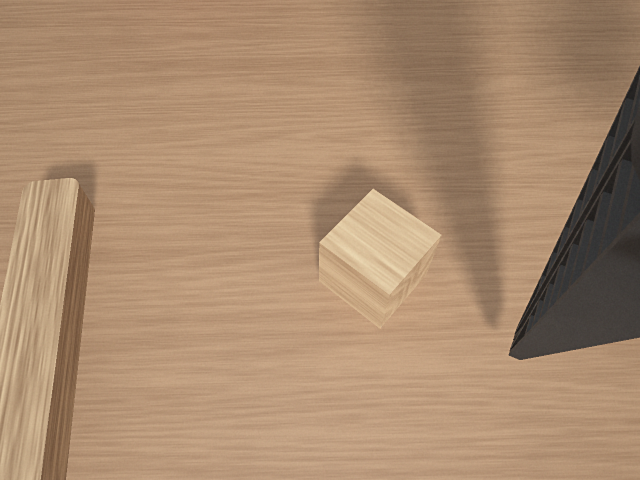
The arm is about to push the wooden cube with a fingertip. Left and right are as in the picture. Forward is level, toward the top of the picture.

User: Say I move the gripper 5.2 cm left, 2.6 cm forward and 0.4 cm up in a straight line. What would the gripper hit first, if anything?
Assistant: The wooden cube
